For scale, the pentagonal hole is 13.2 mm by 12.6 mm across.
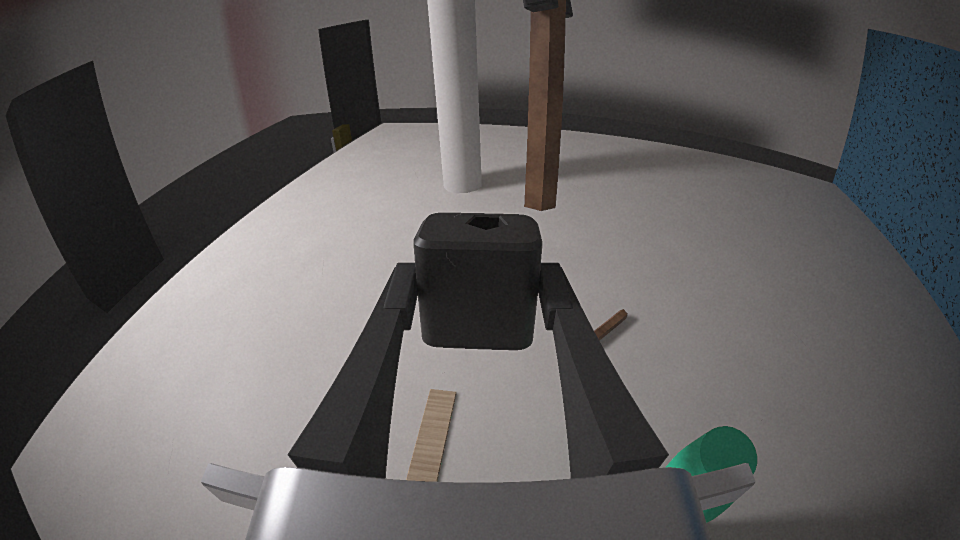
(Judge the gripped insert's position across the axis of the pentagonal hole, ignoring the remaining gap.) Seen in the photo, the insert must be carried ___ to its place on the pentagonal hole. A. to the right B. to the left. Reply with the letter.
B
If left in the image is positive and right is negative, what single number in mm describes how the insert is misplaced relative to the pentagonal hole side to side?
-18.1 mm
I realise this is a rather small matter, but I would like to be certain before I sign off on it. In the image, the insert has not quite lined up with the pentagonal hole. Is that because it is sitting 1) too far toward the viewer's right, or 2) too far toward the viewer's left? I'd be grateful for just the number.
1
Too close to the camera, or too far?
Too far.
